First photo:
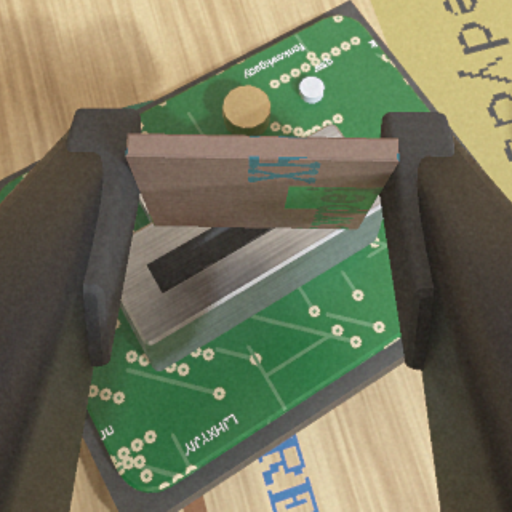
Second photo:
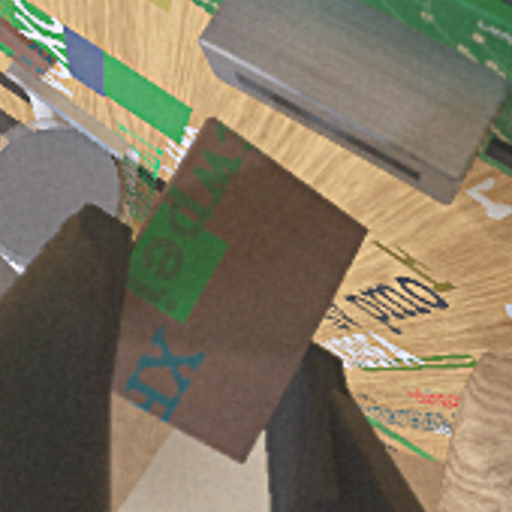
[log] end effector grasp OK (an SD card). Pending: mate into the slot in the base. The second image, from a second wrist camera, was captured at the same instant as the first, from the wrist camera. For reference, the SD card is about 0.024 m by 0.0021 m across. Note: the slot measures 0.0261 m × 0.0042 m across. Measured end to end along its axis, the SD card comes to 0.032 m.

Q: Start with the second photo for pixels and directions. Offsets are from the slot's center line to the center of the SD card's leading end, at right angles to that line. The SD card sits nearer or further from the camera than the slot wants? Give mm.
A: Nearer, 2.4 mm.
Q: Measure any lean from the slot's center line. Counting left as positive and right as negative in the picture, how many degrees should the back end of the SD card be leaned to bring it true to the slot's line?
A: 2°
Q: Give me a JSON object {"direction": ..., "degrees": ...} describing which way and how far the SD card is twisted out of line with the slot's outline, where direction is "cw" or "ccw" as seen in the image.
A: {"direction": "cw", "degrees": 32}
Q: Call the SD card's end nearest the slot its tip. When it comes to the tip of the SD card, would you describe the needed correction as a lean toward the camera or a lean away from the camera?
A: Toward
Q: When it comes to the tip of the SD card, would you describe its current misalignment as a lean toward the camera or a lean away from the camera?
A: Away
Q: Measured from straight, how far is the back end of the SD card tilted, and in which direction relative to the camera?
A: 9°, toward the camera
